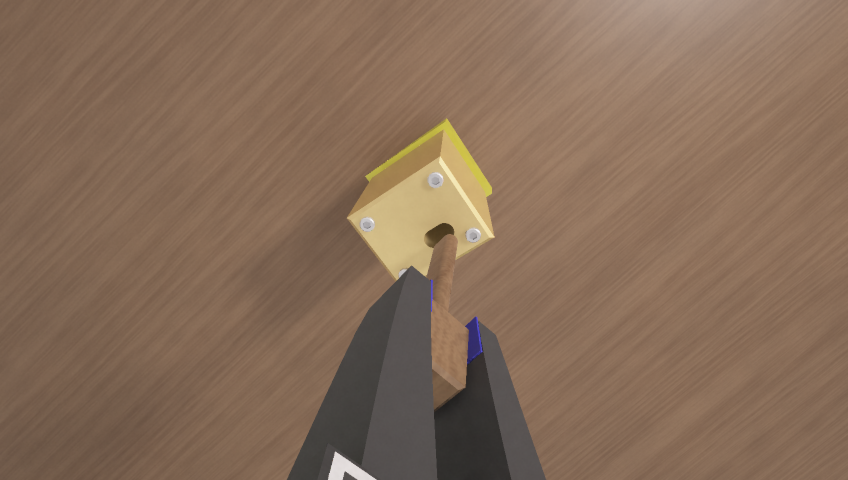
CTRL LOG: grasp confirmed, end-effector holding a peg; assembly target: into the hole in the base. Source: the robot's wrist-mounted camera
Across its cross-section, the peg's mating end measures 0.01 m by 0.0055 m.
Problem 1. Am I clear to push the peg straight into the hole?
Not yet. Swing the peg's tail end 3° right, pivoting on its leading end. Twist it 14° clockwise, as seen from its tail end. Move the peg 3 mm left and 4 mm toward the camera. Then guide it straight in.

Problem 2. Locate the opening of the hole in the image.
(439, 235)

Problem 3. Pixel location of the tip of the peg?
(445, 245)

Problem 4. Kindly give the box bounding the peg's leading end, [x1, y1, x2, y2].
[433, 234, 457, 257]

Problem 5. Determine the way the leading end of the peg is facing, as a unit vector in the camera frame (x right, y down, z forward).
[0.12, -0.38, 0.92]

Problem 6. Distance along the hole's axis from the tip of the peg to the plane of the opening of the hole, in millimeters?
0 mm

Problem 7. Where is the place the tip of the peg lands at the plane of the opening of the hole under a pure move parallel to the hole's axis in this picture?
(445, 245)

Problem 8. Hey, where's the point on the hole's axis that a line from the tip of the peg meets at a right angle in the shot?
(439, 236)

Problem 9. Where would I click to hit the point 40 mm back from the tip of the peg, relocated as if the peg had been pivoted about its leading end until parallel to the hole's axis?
(443, 301)
